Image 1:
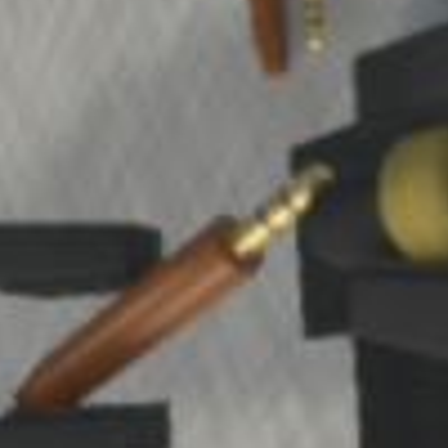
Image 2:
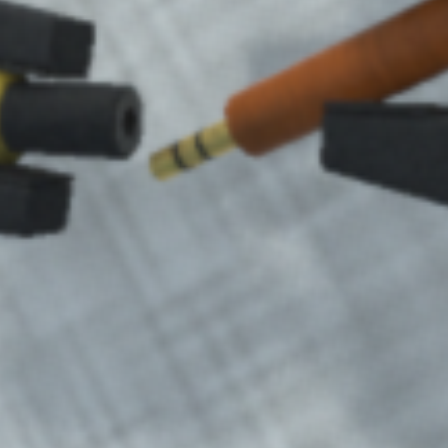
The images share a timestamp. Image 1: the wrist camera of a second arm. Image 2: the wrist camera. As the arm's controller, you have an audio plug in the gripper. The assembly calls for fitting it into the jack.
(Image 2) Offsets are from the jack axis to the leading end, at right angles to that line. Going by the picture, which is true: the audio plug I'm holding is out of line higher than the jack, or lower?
lower
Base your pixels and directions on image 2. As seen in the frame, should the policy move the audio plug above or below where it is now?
Above
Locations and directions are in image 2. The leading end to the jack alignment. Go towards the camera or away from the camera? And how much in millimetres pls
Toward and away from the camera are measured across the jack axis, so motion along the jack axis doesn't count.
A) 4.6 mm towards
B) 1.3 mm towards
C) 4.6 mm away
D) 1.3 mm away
B
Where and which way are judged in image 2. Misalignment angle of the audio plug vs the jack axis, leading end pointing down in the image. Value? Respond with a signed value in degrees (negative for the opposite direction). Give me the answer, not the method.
23
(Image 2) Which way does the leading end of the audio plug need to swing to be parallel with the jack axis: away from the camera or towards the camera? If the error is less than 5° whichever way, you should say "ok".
towards
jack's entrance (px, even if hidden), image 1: [336, 221]
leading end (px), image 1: [324, 175]
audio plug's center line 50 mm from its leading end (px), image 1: [49, 388]
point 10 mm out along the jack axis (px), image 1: [283, 234]
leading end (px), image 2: [155, 168]
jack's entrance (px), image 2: [129, 122]
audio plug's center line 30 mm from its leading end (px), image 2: [364, 70]
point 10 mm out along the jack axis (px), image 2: [209, 126]
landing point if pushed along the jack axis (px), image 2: [131, 166]
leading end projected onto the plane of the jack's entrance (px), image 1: [341, 170]
